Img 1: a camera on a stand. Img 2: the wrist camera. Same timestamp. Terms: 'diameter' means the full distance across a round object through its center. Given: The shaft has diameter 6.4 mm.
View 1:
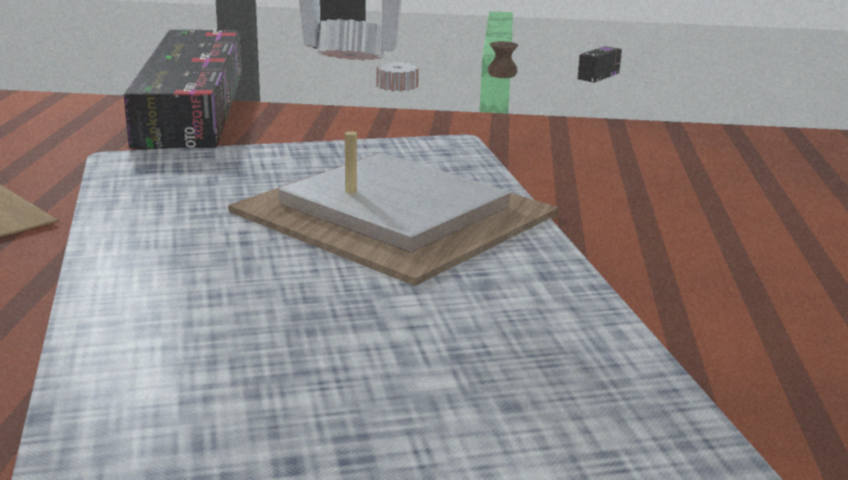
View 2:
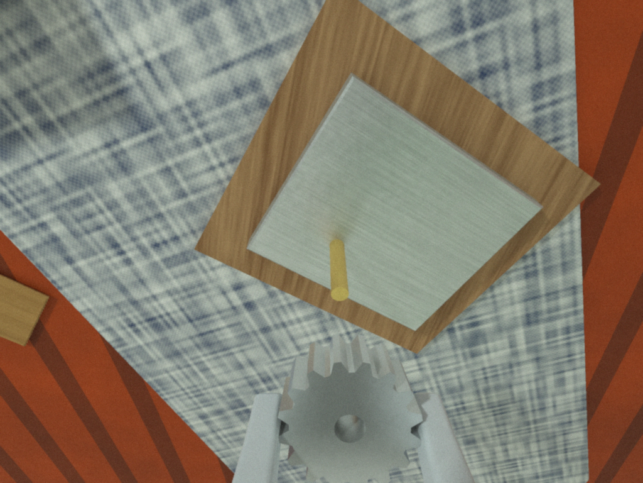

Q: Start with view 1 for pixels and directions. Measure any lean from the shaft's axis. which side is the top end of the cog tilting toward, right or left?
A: right

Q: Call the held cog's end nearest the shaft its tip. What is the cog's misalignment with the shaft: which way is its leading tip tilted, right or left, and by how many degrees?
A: Left, 4 degrees

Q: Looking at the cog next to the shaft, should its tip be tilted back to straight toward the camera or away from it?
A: Its tip should be tilted back away from the camera.

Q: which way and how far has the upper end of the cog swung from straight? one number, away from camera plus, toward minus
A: +21°

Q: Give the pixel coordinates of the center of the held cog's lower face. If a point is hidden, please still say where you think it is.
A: [350, 55]

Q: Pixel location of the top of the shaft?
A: [350, 133]

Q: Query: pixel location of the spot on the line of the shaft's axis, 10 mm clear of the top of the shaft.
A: [350, 114]

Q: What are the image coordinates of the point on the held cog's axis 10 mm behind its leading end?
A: [351, 35]

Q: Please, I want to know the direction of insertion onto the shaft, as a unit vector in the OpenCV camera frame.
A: [-0.02, 0.92, 0.40]

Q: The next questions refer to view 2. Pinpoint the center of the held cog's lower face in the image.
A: [346, 392]

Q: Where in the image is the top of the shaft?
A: [339, 294]

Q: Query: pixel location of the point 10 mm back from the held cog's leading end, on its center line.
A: [348, 415]

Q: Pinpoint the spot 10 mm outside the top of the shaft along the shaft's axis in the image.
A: [341, 313]

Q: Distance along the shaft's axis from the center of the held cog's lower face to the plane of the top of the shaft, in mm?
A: 41 mm

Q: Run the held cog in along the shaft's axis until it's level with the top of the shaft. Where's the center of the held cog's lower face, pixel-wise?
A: [340, 293]

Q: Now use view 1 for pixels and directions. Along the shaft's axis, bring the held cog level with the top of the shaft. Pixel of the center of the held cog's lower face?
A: [350, 133]
